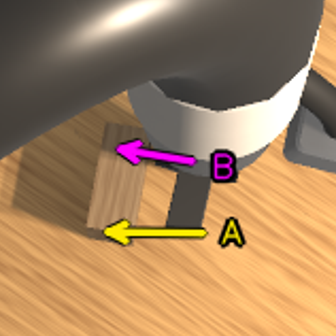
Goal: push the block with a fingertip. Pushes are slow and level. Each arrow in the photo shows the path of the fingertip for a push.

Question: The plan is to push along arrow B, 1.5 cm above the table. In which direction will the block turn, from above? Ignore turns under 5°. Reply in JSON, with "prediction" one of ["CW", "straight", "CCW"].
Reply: {"prediction": "CCW"}

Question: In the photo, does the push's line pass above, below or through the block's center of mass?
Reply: Above it

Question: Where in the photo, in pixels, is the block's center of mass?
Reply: [119, 184]

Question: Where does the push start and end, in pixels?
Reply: From [192, 161] to [120, 149]
